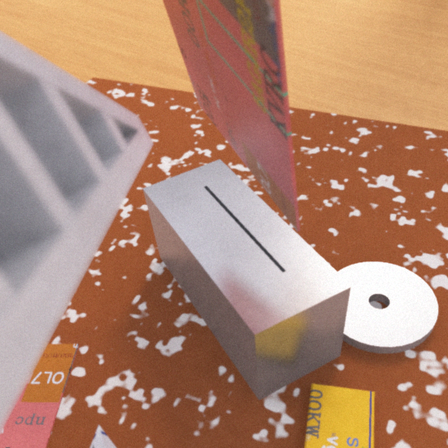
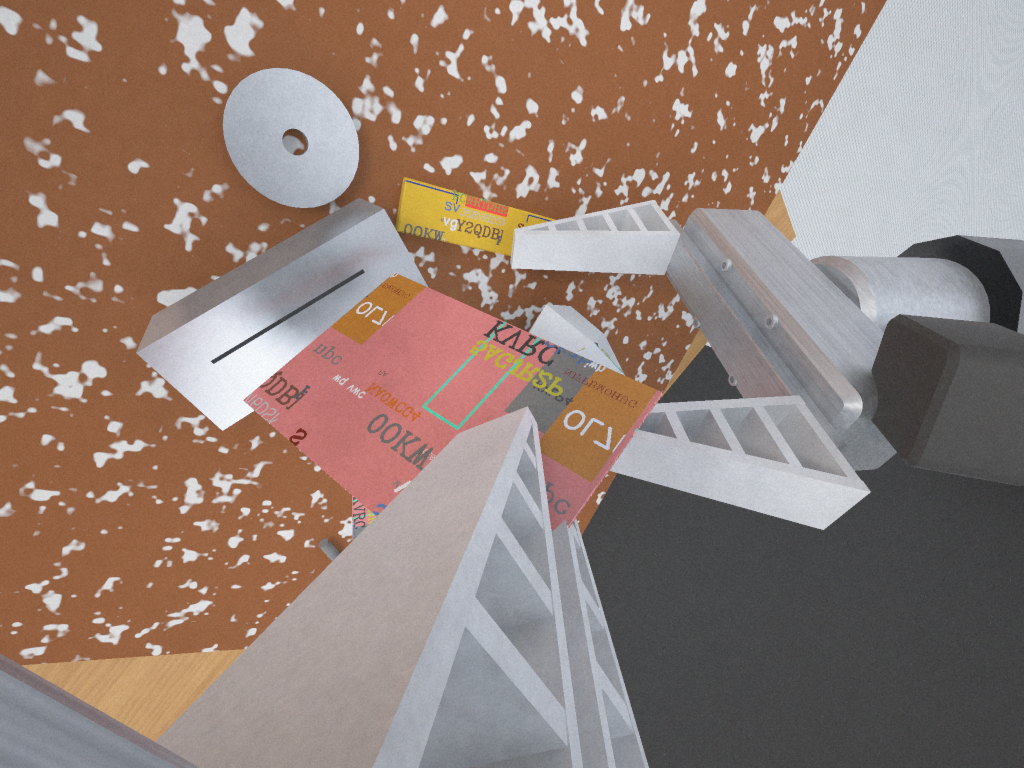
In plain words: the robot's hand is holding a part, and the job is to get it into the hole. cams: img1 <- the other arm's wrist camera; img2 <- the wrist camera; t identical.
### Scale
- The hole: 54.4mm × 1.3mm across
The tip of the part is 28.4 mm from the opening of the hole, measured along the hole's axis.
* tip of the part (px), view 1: [246, 163]
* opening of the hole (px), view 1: [240, 224]
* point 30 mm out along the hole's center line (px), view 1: [234, 147]
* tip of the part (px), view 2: [325, 331]
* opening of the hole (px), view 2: [290, 315]
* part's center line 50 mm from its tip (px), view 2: [453, 410]
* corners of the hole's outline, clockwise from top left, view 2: [213, 359], [360, 270], [362, 274], [216, 362]
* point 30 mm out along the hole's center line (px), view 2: [301, 347]
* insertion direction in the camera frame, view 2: [-0.47, -0.41, 0.78]
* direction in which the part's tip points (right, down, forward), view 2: [-0.77, -0.41, 0.49]
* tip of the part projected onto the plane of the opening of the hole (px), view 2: [311, 303]
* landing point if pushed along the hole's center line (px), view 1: [250, 236]
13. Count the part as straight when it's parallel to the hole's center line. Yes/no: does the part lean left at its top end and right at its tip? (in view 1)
yes
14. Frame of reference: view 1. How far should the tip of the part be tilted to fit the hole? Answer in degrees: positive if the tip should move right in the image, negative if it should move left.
-6°
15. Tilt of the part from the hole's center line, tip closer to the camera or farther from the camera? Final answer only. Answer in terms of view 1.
farther
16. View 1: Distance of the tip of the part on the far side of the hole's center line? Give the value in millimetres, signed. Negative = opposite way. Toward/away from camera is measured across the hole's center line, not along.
-6.5
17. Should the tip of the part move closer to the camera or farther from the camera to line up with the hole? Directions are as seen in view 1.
farther
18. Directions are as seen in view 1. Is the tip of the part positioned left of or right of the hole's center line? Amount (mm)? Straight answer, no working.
right, 3.1 mm
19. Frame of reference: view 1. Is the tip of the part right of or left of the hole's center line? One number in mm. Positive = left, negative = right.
-3.1
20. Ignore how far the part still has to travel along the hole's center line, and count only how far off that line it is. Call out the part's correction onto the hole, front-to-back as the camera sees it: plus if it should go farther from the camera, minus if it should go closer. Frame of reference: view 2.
+1.5 mm
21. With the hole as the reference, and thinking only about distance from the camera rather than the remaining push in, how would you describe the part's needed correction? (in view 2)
Further from the camera
